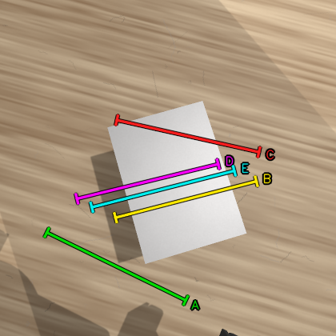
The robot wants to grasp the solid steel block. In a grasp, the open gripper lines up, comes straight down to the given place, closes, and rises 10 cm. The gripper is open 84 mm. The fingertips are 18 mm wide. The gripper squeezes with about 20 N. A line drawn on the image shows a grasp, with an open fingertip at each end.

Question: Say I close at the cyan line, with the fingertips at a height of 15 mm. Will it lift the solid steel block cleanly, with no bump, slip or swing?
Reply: Yes
